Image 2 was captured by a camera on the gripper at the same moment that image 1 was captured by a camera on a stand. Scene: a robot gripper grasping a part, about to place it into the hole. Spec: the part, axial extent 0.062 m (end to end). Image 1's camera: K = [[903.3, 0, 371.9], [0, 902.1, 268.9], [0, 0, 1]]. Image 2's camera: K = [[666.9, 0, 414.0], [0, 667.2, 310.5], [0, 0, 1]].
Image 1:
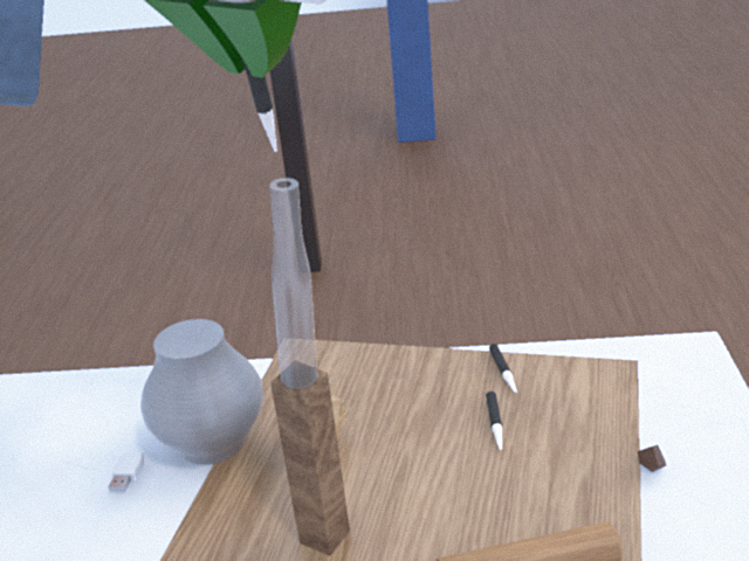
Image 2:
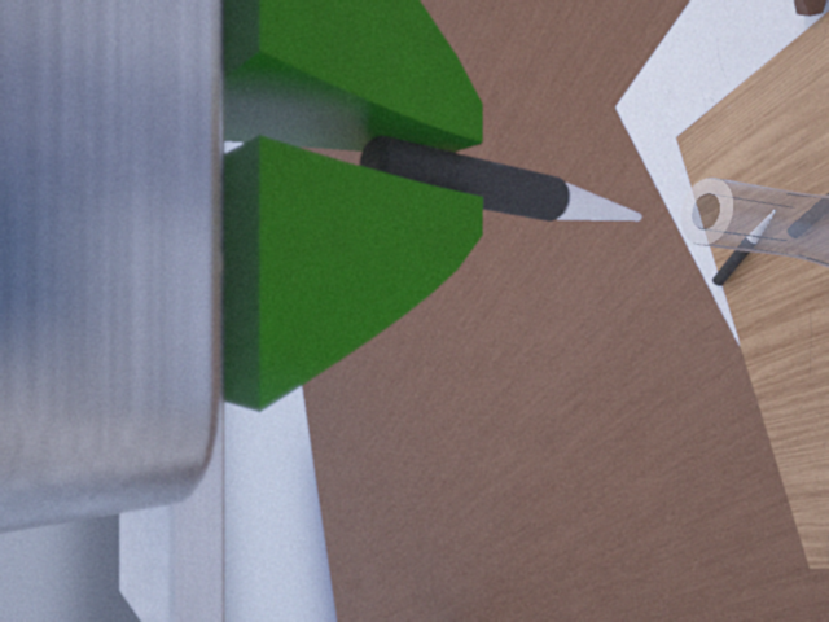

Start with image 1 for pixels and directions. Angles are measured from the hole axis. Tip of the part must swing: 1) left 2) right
1
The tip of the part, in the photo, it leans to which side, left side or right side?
right
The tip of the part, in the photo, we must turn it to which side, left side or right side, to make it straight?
left
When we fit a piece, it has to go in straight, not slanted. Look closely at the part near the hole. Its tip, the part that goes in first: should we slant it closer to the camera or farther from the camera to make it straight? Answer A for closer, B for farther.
A
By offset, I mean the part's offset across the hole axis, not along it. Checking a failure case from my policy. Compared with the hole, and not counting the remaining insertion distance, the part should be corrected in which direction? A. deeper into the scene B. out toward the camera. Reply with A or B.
B
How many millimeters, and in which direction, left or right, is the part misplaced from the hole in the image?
2.6 mm, left
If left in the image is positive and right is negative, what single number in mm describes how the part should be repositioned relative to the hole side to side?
-2.6 mm
